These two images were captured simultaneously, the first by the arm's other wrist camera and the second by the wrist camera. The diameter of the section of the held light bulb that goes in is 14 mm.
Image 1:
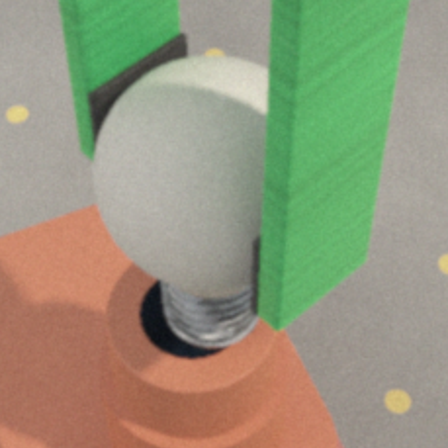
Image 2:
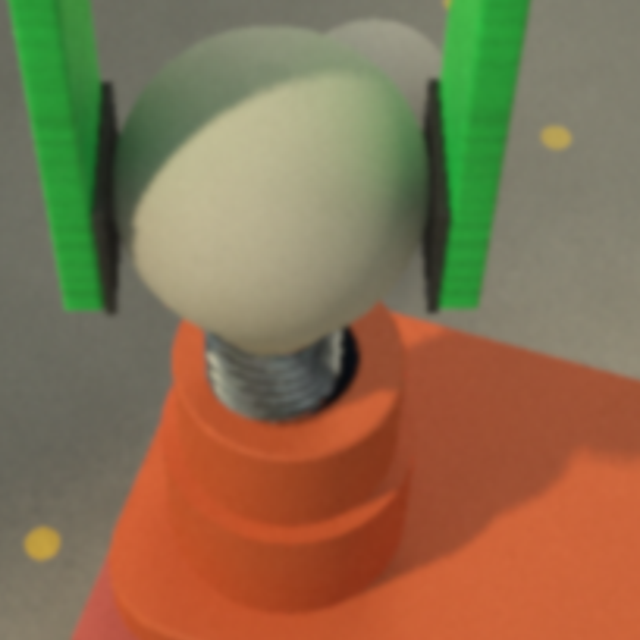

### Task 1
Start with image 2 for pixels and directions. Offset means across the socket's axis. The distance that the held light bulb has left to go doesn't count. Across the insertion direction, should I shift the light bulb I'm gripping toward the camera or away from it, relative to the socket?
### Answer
I should shift it away from the camera.
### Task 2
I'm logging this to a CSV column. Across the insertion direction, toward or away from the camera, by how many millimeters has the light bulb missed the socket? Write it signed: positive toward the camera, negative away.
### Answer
2.3
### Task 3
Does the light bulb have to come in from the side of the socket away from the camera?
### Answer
No
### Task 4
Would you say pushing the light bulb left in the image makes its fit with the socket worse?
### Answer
Yes
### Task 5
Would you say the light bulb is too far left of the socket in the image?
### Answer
Yes
